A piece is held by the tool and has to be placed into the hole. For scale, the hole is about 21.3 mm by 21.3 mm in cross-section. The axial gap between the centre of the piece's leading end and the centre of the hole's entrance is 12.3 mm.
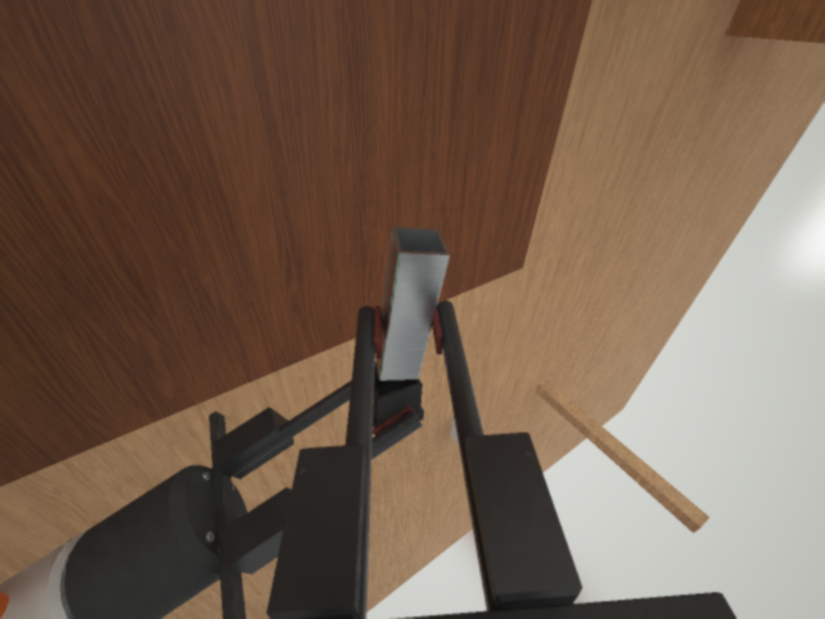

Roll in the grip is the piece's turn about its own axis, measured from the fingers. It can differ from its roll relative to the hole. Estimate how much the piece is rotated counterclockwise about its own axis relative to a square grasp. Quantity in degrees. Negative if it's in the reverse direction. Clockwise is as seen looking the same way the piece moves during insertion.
+6
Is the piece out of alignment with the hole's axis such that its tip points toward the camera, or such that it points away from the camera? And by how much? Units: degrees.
1° away
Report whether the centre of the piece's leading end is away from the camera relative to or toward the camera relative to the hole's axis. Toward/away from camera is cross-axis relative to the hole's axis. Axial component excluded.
Toward
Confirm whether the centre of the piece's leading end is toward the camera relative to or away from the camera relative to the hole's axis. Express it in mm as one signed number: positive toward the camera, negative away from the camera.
+3.8
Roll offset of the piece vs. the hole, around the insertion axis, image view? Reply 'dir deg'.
cw 16
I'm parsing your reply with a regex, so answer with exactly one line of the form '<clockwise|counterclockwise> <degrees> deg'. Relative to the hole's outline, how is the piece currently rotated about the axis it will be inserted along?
clockwise 16 deg
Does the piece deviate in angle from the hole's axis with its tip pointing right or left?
Left
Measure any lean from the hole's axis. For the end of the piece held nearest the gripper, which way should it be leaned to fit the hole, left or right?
left
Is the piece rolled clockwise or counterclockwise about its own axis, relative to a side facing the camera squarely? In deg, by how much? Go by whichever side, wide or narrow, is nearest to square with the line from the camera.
16° counterclockwise
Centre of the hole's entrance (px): [391, 374]
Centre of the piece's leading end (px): [396, 363]
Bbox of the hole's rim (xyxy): [365, 355, 417, 396]
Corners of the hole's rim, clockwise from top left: [365, 367], [401, 355], [417, 382], [379, 396]
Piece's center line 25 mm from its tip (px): [403, 327]
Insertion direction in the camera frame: [-0.03, 0.78, 0.62]
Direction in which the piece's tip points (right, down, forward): [-0.15, 0.76, 0.63]
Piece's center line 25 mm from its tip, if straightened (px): [397, 326]
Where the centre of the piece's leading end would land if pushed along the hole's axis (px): [396, 380]
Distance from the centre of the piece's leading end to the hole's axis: 4.7 mm
